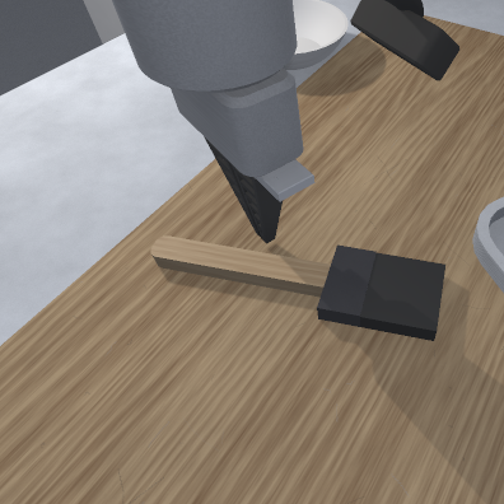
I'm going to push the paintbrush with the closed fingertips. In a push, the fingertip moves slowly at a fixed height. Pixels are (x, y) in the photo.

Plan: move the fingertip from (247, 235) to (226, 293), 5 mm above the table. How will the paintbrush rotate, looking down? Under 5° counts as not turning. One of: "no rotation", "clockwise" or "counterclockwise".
counterclockwise
